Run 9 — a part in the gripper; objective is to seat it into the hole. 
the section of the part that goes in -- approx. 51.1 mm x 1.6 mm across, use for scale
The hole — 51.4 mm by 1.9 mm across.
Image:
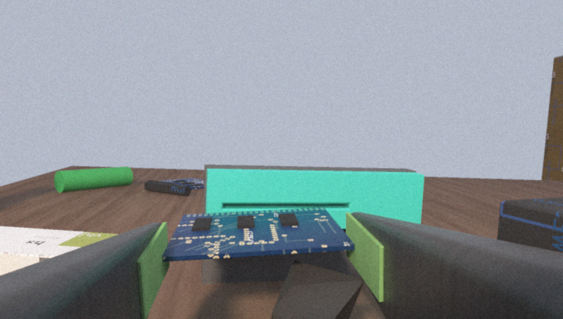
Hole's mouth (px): (288, 206)
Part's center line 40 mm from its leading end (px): (260, 249)
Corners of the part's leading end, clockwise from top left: (185, 214), (322, 207), (322, 211), (185, 218)
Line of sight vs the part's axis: 15°
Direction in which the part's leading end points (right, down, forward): [-0.10, -0.13, 0.99]
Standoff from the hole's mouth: 9.3 mm
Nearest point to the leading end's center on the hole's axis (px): (294, 211)
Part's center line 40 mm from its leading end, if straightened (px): (277, 245)
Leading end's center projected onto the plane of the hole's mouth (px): (251, 207)
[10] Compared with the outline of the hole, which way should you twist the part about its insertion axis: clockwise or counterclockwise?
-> Twist it clockwise.
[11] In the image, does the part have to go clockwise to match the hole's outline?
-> Yes.
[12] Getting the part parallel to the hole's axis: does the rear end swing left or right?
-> Right
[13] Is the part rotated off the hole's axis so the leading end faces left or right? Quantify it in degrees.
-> Right, 7°
